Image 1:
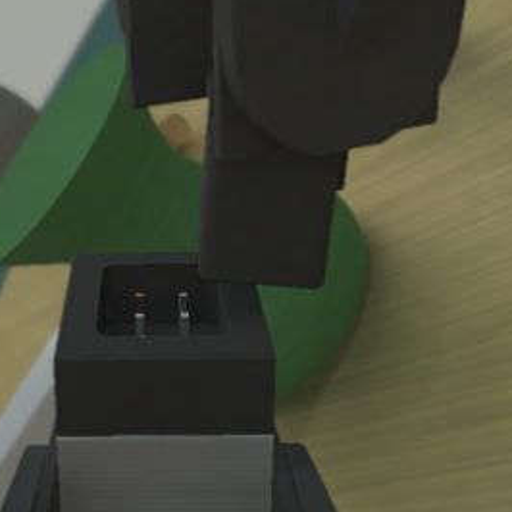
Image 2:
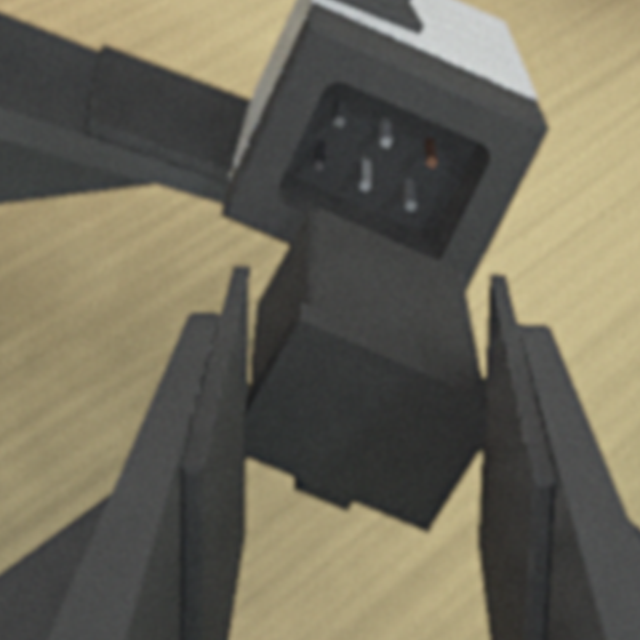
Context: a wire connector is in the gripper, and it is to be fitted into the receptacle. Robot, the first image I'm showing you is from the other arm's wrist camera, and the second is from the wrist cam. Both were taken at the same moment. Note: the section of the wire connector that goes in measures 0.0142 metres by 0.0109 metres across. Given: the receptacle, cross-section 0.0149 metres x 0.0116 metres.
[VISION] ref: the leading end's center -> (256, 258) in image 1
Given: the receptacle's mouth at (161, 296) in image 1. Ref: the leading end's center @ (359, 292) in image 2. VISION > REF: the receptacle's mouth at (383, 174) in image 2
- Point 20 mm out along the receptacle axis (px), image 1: (159, 85)
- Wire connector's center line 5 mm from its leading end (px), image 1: (261, 207)
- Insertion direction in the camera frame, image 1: [0.02, 0.95, 0.32]
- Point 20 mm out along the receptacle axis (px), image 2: (388, 289)
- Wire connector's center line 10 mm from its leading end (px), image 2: (363, 368)
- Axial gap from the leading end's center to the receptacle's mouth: 2.9 mm
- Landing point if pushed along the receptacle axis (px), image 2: (359, 275)
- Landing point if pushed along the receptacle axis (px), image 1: (255, 286)
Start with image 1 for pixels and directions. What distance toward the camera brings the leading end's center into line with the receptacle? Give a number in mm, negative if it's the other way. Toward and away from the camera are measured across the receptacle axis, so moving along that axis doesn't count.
+2.5
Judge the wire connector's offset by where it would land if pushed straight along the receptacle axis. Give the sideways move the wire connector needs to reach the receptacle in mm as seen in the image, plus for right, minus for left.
-8.7 mm
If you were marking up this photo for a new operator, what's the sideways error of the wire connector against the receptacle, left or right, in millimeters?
Right, 8.7 mm
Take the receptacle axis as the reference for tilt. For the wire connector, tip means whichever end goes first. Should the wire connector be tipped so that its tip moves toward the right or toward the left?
Its tip should move toward the right.
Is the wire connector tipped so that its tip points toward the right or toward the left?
Its tip points toward the left.
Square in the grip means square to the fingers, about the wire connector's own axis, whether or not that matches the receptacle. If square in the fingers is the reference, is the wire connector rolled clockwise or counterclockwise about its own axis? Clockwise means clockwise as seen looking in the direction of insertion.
Clockwise
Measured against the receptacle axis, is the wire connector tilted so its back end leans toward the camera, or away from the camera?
Away
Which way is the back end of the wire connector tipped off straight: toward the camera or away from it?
The back end is tipped away from the camera.
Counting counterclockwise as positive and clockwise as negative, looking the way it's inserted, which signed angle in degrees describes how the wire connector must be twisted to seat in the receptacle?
2.7°
